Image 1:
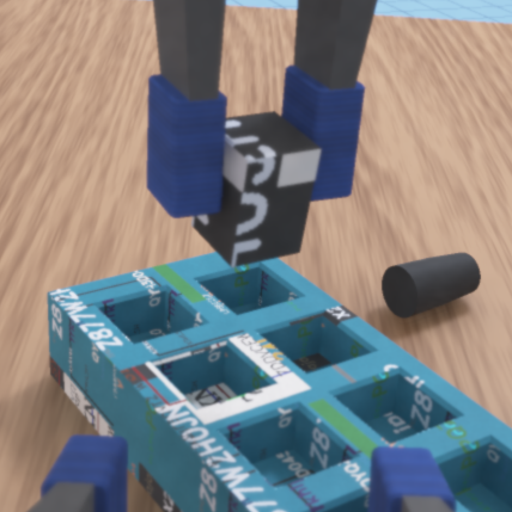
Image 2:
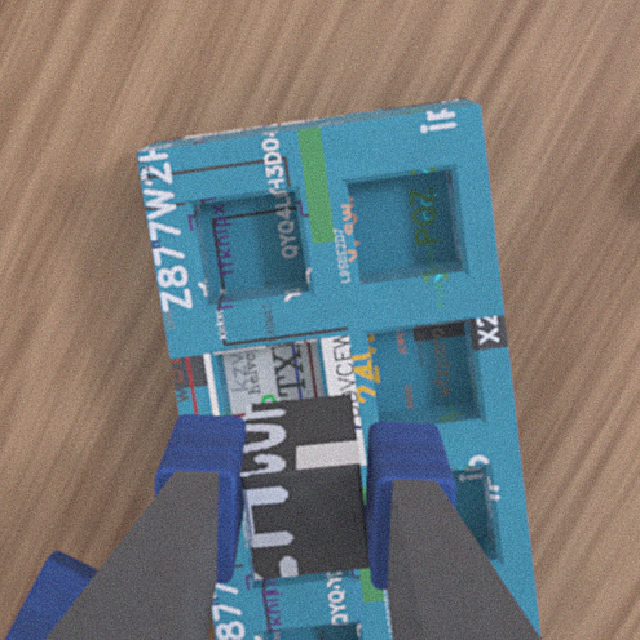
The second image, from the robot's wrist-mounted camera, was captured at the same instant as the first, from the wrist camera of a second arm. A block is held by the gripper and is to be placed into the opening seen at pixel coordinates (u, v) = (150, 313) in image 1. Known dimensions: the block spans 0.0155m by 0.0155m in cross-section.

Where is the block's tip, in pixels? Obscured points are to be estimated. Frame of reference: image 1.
(244, 241)
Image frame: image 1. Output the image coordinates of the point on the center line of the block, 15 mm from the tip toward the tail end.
(256, 172)
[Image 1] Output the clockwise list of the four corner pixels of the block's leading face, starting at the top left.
(194, 228), (256, 216), (296, 253), (231, 267)
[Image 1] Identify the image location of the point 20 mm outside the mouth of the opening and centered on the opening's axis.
(152, 232)
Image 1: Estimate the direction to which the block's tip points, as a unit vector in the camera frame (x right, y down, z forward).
[-0.13, 0.81, 0.57]
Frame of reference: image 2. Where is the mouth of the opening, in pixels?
(250, 249)
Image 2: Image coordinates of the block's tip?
(304, 445)
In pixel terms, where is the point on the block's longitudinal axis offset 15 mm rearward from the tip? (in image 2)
(306, 493)
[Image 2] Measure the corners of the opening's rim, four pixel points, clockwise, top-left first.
(191, 205), (294, 191), (309, 292), (207, 306)
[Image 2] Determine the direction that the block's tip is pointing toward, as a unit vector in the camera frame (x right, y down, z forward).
[0.00, -0.29, 0.96]
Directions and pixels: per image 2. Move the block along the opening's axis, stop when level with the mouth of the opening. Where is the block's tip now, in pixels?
(306, 389)
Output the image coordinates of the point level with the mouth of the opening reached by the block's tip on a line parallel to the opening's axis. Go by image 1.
(235, 362)
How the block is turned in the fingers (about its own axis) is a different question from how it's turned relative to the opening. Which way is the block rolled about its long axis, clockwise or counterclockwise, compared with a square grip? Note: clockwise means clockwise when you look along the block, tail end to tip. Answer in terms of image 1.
counterclockwise
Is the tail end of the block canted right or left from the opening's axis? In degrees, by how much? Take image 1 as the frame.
4 deg right
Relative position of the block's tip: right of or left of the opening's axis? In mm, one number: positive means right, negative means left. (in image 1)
18.8
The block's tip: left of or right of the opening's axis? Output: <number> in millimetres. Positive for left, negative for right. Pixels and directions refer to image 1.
-18.8
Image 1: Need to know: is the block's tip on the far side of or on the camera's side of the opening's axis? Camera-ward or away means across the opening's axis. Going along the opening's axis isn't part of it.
camera's side
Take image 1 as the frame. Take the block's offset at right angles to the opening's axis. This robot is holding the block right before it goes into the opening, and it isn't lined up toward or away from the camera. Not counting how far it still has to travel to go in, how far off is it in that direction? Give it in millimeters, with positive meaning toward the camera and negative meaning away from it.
+18.5 mm
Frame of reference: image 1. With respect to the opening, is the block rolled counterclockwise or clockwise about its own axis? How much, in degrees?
2 deg clockwise
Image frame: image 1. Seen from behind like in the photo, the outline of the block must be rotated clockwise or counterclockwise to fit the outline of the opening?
counterclockwise
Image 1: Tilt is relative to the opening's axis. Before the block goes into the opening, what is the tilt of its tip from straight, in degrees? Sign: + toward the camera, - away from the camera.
-5°
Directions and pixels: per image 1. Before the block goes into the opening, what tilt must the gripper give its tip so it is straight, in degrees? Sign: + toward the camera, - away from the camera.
+5°
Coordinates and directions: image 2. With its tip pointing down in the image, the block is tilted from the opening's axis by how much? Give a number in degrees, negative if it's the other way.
-6
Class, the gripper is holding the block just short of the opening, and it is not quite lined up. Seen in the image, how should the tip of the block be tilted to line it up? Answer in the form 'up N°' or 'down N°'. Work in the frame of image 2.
down 6°
